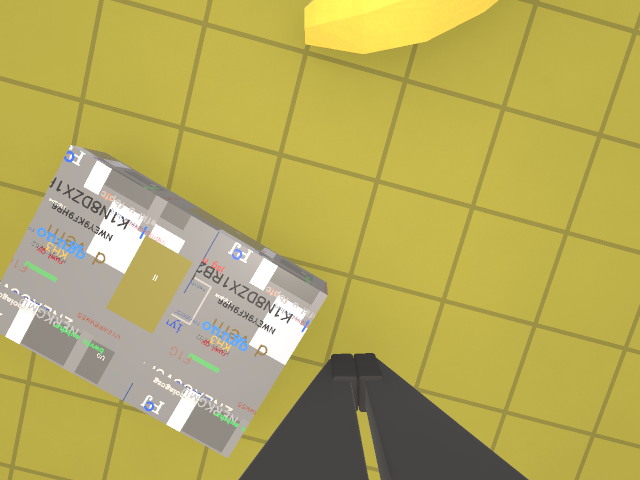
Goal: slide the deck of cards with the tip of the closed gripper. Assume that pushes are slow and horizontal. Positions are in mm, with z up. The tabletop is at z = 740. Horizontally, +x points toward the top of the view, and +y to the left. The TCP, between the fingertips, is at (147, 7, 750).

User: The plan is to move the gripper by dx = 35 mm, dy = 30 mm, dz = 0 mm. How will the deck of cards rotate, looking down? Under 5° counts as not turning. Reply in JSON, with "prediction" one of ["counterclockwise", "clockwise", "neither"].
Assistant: {"prediction": "counterclockwise"}

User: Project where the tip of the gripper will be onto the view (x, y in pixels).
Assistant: (264, 268)

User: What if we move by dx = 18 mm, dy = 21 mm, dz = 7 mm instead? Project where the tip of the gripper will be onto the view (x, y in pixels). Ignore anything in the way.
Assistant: (289, 324)

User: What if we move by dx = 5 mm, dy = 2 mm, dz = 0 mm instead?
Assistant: (347, 355)
